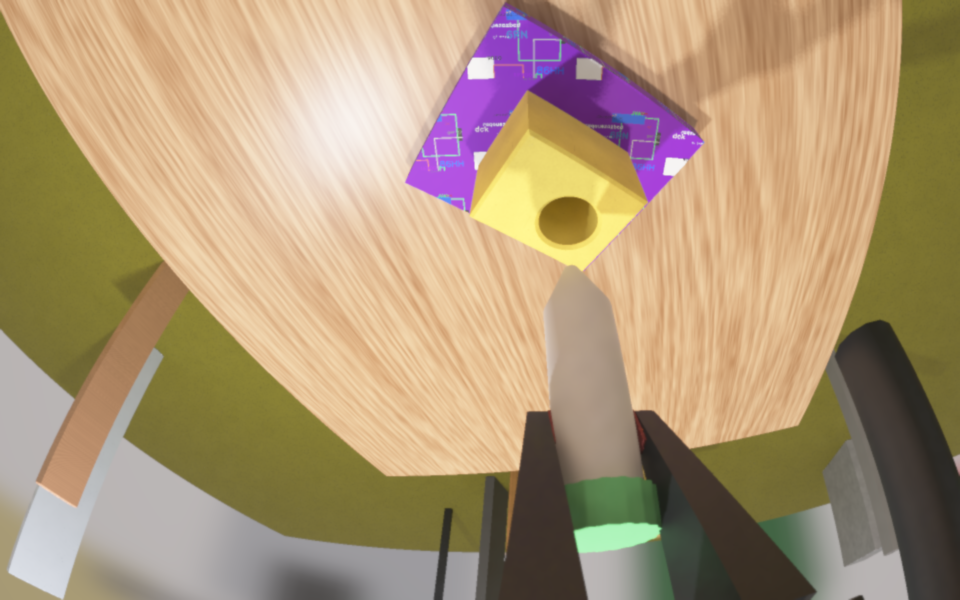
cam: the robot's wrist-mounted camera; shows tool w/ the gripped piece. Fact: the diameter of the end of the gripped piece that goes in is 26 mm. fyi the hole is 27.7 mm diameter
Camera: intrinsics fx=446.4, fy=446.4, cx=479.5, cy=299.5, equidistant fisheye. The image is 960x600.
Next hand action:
Tilt the gripped piece's back end 2 degrees left, pivoting on its tip. Move the gripped piece 1.2 mm right and 2.1 mm towards the camera. Then slide it straight in.
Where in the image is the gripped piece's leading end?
[571, 270]
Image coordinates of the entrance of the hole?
[568, 223]
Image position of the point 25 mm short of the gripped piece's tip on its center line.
[578, 315]
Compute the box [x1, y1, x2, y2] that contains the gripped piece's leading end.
[563, 264, 578, 276]
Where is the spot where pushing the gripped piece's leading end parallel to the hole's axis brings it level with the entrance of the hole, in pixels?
[566, 227]
